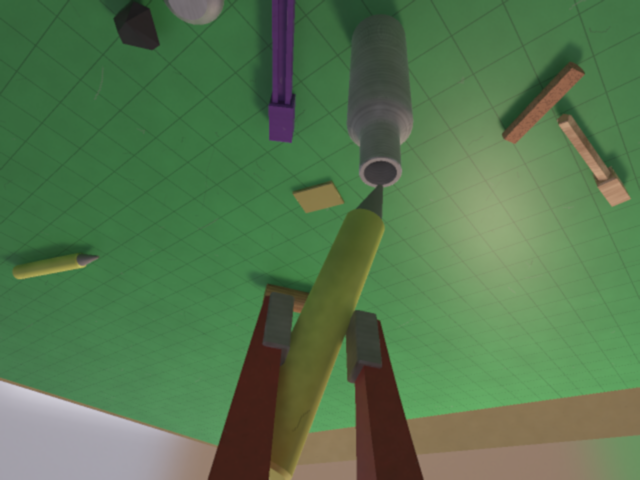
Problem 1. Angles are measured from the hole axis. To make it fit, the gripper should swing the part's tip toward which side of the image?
Left
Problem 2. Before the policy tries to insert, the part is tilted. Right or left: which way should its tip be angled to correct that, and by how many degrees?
Left, 15 degrees
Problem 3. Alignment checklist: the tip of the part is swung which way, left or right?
right
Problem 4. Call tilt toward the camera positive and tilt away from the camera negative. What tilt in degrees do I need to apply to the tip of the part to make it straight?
+6°
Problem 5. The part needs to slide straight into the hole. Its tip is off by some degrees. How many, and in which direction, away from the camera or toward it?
6 degrees, away from the camera.
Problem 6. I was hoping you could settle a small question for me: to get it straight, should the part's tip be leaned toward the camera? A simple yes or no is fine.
Yes
